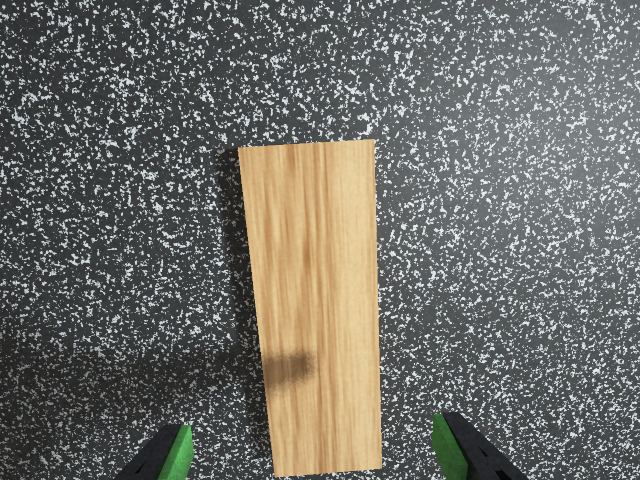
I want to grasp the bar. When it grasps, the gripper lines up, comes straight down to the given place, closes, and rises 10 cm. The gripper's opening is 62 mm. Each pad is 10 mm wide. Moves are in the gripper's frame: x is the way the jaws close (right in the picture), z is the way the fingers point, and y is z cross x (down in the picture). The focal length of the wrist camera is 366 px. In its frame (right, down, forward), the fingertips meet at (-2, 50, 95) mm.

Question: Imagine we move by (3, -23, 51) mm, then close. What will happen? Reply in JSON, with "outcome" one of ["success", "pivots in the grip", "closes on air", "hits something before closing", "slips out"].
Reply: {"outcome": "success"}

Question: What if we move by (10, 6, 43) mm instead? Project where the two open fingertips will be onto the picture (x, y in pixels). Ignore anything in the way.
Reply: (255, 363) and (419, 356)

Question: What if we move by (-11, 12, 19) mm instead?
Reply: (178, 425) and (374, 417)

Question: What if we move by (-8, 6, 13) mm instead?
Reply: (182, 424) and (390, 414)
